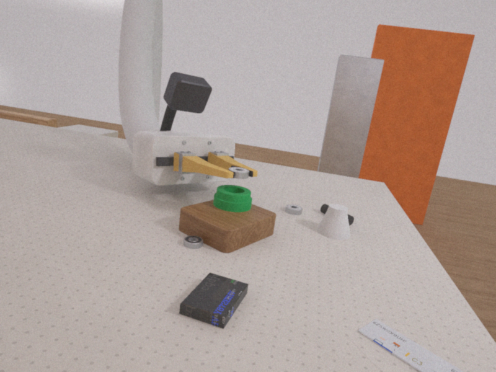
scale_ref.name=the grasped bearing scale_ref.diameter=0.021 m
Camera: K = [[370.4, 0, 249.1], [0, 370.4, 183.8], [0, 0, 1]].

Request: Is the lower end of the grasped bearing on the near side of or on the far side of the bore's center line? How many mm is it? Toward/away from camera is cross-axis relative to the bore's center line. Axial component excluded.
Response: Can't tell exactly from this view: probably between 5.0 mm to the near side and 10.0 mm to the far side. A closer look or another angle would help.
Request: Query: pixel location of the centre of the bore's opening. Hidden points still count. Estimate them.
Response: [234, 189]
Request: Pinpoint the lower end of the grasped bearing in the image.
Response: [238, 176]
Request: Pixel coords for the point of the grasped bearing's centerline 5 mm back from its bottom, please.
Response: [238, 171]
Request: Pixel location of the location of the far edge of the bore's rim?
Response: [234, 186]
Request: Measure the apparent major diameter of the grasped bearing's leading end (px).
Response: 21 px
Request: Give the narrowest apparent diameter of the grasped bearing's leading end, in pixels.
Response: 5 px
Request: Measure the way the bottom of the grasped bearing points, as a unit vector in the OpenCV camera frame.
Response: [-0.13, 0.95, 0.27]
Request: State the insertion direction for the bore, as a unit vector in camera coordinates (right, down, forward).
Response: [-0.13, 0.95, 0.27]
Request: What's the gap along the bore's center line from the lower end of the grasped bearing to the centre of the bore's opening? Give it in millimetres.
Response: 14.9 mm
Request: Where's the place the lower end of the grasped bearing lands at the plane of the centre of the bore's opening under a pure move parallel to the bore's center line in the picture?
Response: [236, 190]
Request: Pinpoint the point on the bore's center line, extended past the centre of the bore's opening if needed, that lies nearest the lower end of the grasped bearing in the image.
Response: [235, 175]
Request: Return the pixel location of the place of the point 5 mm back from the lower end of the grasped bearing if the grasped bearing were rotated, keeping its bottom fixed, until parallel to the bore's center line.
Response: [238, 171]
